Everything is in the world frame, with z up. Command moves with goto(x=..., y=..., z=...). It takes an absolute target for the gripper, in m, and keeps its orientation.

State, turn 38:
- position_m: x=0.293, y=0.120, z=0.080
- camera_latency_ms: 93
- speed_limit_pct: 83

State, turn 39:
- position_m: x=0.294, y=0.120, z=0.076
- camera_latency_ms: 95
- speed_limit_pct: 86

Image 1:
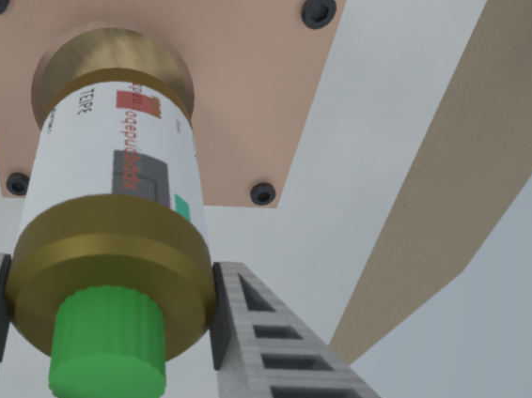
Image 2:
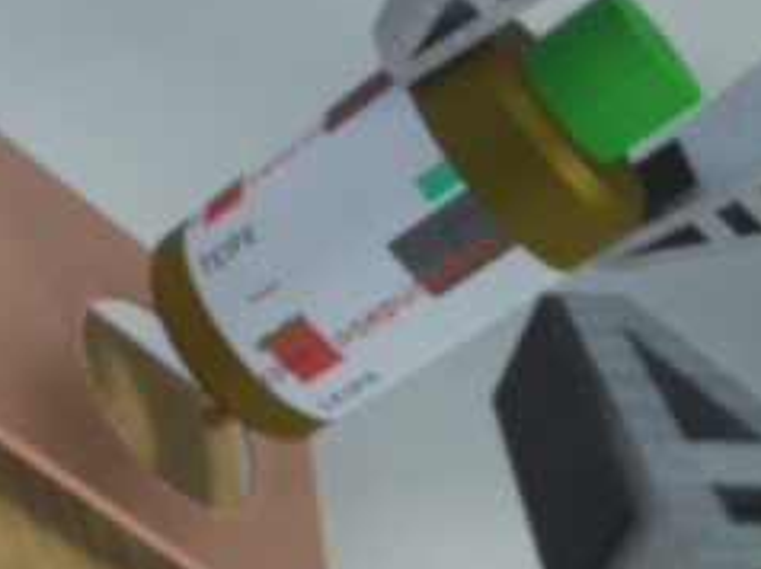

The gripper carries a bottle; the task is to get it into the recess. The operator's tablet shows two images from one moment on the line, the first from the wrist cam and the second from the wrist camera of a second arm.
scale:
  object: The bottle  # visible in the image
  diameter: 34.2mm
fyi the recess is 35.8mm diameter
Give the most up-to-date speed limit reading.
86%
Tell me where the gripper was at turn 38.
x=0.293, y=0.120, z=0.080
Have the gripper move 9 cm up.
goto(x=0.294, y=0.120, z=0.166)
